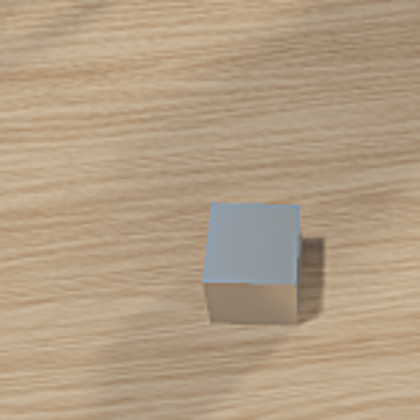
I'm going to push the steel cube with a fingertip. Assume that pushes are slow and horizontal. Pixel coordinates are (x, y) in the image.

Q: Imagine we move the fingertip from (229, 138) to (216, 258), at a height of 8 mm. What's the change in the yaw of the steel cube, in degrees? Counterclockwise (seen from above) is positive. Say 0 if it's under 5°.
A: 29
